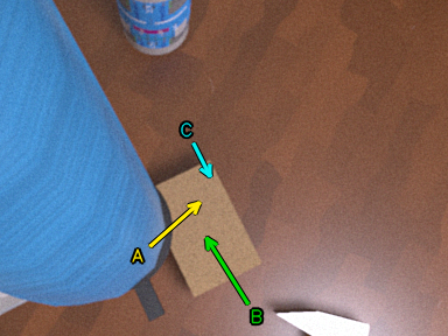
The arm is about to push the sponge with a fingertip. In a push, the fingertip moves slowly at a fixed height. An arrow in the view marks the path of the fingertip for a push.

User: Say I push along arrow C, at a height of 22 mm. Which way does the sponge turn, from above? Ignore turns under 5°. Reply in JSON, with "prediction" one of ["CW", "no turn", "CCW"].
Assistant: {"prediction": "CW"}

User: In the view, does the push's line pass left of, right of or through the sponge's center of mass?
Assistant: Right of it

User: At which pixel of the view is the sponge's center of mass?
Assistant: (201, 227)

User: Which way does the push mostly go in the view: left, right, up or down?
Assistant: down
